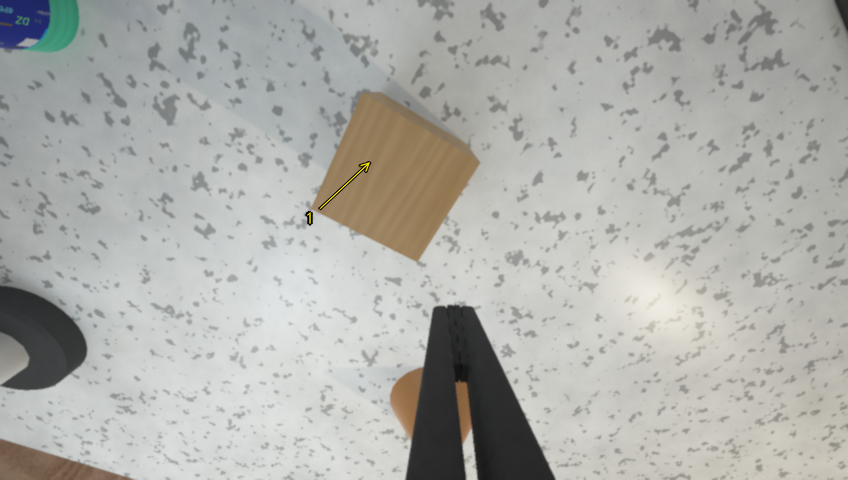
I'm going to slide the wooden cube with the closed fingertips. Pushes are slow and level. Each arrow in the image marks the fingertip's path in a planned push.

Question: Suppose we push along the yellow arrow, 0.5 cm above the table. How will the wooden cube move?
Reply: It slides, and turns clockwise by about 30° (seen from above).
